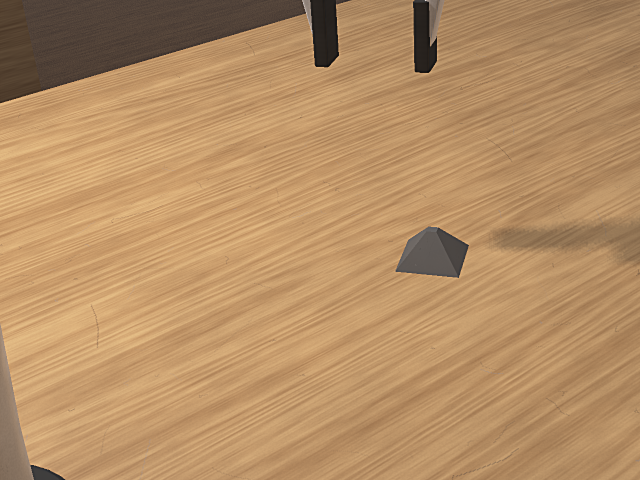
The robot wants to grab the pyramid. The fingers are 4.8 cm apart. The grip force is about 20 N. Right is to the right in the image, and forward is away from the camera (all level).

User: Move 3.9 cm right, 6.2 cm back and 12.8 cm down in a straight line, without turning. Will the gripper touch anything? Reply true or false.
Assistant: true
